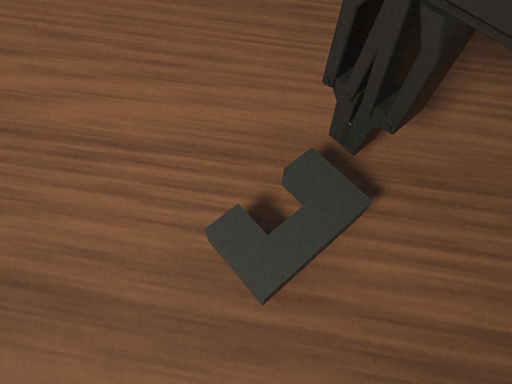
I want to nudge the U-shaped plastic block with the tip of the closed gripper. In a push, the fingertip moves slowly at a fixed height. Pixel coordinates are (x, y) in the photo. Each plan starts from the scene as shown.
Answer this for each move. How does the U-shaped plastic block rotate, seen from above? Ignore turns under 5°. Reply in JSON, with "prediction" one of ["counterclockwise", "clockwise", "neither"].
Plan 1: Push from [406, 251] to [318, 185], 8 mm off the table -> {"prediction": "counterclockwise"}
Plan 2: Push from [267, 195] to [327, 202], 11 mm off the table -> {"prediction": "clockwise"}
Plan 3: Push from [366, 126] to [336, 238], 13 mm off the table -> {"prediction": "clockwise"}
